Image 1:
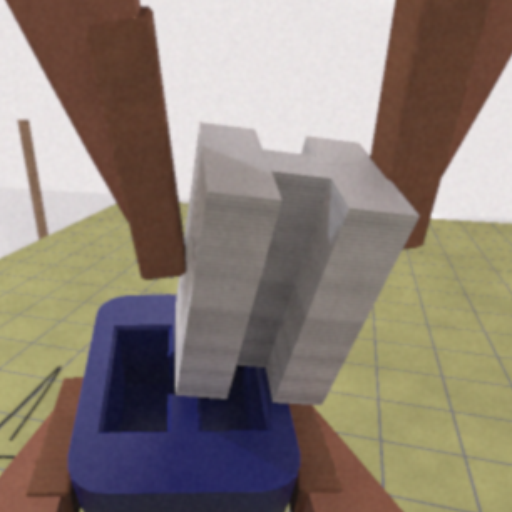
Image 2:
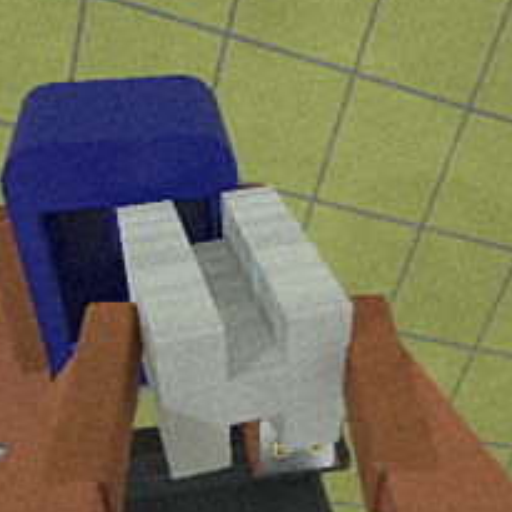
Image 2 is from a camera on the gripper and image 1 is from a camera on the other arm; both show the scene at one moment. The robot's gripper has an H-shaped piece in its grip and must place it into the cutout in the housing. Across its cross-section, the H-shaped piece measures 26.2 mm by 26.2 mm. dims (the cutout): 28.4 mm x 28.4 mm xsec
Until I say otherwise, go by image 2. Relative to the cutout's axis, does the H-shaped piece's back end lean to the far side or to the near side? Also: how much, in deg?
0°
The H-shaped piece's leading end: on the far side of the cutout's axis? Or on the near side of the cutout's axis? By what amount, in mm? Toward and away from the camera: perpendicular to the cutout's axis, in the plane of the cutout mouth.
Near side, 3.3 mm
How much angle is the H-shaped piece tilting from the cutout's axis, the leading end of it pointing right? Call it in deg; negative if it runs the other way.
-7
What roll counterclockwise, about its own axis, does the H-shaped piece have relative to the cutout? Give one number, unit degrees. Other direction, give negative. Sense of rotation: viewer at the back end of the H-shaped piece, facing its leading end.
0
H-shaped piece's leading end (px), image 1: (242, 350)
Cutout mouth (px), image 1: (183, 371)
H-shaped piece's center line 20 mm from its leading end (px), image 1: (268, 259)
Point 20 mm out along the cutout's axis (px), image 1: (182, 282)
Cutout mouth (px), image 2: (137, 278)
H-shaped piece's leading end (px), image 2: (200, 263)
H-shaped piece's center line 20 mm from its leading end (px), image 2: (229, 332)
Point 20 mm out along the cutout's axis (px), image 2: (140, 349)
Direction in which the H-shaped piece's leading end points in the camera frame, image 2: [-0.28, -0.62, 0.74]
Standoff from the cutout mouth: 2.2 mm
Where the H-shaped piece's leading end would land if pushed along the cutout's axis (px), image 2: (199, 256)
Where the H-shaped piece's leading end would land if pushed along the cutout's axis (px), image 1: (241, 359)
